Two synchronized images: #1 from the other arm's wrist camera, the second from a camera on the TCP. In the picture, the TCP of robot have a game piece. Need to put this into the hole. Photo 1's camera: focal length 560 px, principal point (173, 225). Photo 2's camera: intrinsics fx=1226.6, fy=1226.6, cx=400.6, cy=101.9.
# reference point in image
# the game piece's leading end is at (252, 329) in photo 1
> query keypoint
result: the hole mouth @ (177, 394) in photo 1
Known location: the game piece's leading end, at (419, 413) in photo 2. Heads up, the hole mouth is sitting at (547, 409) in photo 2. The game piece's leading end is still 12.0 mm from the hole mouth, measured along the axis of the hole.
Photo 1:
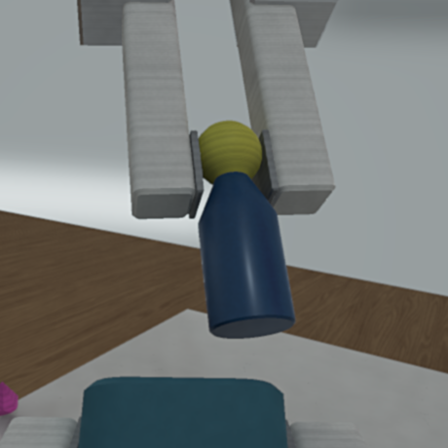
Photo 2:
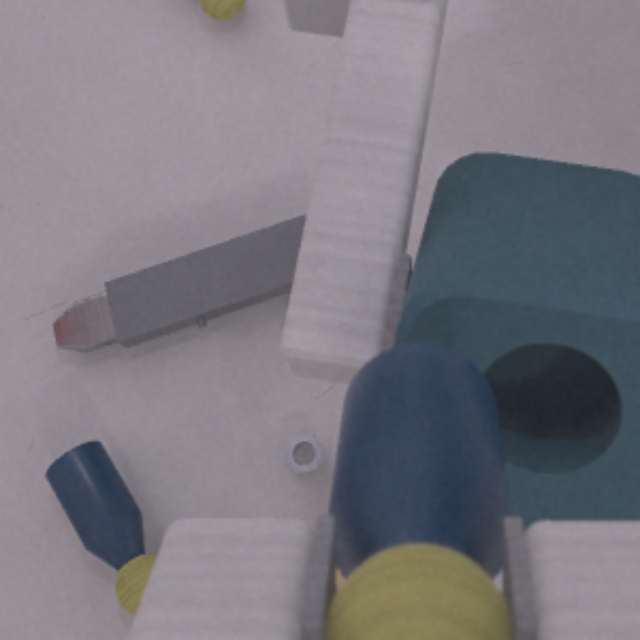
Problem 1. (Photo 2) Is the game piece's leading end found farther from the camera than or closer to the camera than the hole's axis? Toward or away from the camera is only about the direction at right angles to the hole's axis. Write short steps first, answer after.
Photo 2: leading end at (419, 413), hole at (547, 409)
Photo 1: leading end at (252, 329), hole at (177, 394)
Let g be the gap along the axis, d the offset away from photo 2's camera, and s the offset to the right in photo 2
s ≈ -14.5 mm
In photo 2 it looks 1.1 mm out along the axis: 0.51 g + 0.86 d + 0.08 s = 1.1
In photo 1 it looks 12.7 mm out along the axis: 0.98 g - 0.22 d = 12.7
Solving: g = 12.0 mm, d = -4.5 mm
So: closer
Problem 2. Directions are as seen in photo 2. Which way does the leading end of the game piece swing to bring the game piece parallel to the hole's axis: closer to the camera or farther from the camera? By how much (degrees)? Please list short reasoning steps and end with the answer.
Leading end at (419, 413)
30 mm back along its center line: (419, 572)
If it were straight, that would be at (382, 595)
The difference has a component of 26.1 px closer to the camera
At about 9.62 px/mm, that's 26.1 / 9.62 = 2.7 mm
Its back end leans asin(2.7 / 30) = 5° that way, so its leading end points farther from the camera
So: closer, 5°
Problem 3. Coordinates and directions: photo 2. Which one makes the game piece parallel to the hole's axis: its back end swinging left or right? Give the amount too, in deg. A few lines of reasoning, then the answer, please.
Leading end at (419, 413)
30 mm back along its center line: (419, 572)
If it were straight, that would be at (382, 595)
The difference has a component of 34.8 px right
At about 11.49 px/mm, that's 34.8 / 11.49 = 3.0 mm
Its back end leans asin(3.0 / 30) = 6° that way, so its leading end points left
So: left, 6°
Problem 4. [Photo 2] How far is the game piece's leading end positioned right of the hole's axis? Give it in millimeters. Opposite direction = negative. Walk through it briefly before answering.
Leading end at (419, 413), hole at (547, 409)
Gap along the axis ≈ 12.0 mm
Pushed straight in, it lands at (430, 360)
Its miss has a component of 121.3 px left
Scale that way ≈ 8.38 px/mm
Offset = 121.3 / 8.38 = 14.5 mm
So: -14.5
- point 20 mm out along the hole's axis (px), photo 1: (179, 298)
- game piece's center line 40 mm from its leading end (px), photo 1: (228, 155)
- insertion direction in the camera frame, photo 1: [-0.02, 0.87, -0.49]
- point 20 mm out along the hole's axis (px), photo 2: (545, 510)
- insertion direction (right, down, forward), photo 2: [0.12, -0.29, 0.95]
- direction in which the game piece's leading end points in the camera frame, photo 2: [0.02, -0.21, 0.98]
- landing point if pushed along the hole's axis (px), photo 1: (255, 391)
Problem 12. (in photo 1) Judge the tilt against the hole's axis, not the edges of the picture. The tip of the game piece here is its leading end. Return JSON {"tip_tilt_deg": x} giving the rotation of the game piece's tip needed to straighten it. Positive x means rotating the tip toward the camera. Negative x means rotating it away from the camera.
{"tip_tilt_deg": 6}
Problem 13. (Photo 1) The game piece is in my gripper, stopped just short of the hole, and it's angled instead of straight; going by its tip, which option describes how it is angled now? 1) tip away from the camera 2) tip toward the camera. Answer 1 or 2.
1
